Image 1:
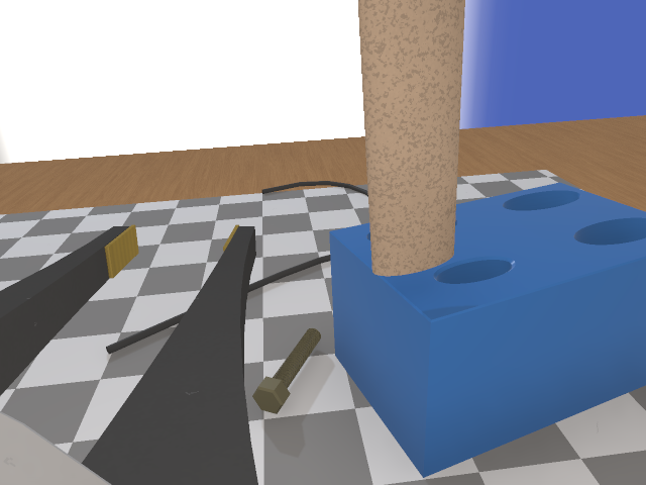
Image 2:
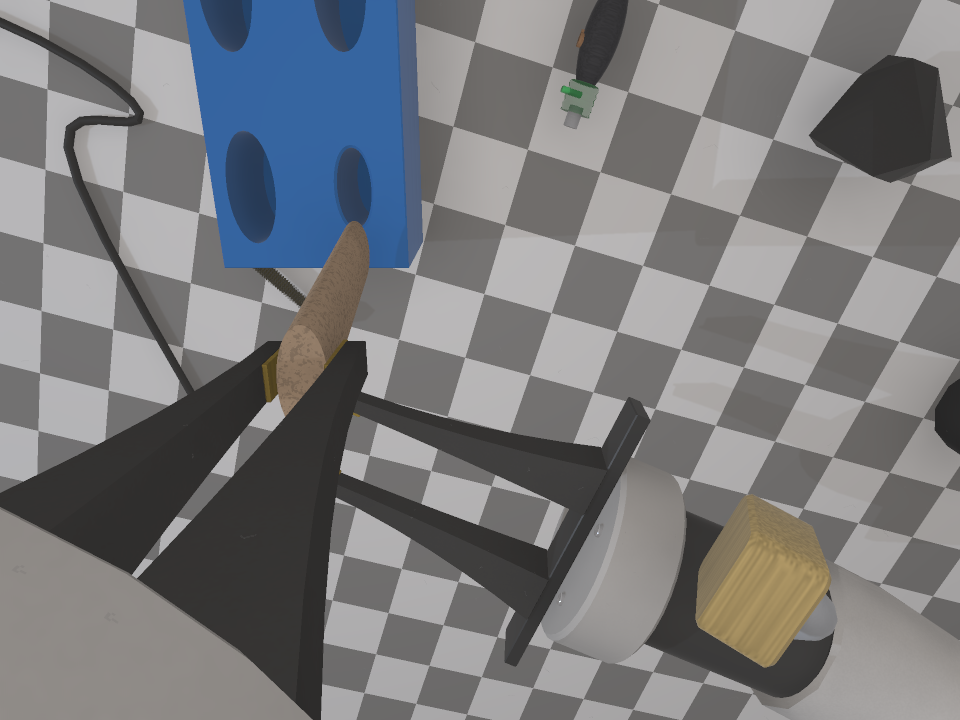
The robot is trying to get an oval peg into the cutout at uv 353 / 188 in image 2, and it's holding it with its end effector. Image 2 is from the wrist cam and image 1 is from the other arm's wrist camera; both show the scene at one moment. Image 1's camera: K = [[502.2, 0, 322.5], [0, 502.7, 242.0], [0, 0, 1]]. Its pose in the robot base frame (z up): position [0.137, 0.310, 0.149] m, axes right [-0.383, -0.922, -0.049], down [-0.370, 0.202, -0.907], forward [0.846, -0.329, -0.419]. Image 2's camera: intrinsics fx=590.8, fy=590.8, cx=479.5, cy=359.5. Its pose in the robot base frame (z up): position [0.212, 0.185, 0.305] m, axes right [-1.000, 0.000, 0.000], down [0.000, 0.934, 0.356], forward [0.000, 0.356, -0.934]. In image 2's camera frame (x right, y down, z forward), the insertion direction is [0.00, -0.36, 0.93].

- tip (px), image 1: (413, 261)
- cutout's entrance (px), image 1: (475, 269)
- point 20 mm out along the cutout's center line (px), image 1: (479, 215)
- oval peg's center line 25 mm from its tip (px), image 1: (413, 191)
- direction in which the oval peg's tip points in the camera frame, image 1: [0.09, 0.86, 0.51]
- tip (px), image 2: (354, 257)
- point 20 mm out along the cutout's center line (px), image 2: (342, 193)
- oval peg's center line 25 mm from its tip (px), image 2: (346, 276)
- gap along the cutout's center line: 9 mm
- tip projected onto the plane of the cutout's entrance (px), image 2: (358, 253)
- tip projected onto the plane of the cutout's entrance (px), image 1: (413, 286)

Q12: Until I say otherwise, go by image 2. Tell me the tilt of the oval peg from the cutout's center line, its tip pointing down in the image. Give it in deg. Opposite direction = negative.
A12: -5

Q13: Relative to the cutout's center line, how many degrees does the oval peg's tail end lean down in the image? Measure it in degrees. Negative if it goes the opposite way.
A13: +5

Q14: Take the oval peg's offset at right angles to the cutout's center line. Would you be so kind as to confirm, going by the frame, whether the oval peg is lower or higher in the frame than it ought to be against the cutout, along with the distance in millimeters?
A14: Lower, 25 mm

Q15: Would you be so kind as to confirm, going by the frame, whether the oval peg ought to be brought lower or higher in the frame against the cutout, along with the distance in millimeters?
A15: Higher, 25 mm

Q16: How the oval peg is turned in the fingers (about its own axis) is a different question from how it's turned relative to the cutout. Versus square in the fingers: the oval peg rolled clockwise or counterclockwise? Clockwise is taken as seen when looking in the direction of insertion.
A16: clockwise

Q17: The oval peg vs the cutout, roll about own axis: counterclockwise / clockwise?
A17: clockwise

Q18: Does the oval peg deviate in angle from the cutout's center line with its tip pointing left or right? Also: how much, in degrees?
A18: 4° left

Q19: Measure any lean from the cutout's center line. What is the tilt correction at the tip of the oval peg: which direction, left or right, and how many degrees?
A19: Right, 4°
